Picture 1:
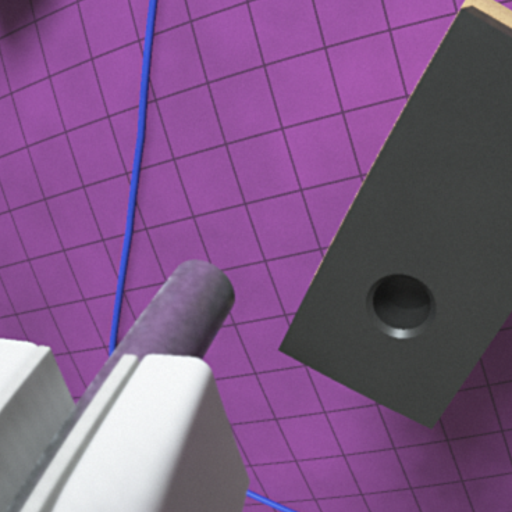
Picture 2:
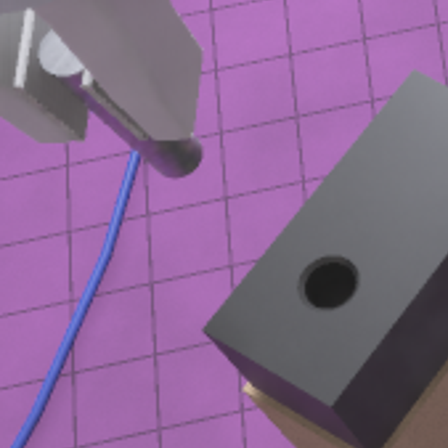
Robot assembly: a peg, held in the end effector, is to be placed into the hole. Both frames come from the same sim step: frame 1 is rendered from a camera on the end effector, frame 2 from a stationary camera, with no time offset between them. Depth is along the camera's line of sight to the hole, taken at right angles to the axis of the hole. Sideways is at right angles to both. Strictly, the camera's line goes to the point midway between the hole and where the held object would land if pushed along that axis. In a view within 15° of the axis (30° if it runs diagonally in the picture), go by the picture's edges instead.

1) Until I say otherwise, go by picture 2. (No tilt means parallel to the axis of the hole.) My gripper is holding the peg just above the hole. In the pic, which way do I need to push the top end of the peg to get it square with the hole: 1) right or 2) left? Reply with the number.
1

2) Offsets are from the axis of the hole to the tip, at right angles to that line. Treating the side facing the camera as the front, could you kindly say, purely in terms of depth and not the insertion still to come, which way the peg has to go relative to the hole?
Toward the front

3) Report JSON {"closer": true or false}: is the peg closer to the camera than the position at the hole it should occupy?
{"closer": false}

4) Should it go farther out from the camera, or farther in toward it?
Farther in toward the camera, 32 mm.

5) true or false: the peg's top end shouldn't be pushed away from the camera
false

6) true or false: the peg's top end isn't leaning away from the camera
true

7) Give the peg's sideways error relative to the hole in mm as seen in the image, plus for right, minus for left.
-11 mm

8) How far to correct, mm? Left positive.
-11 mm
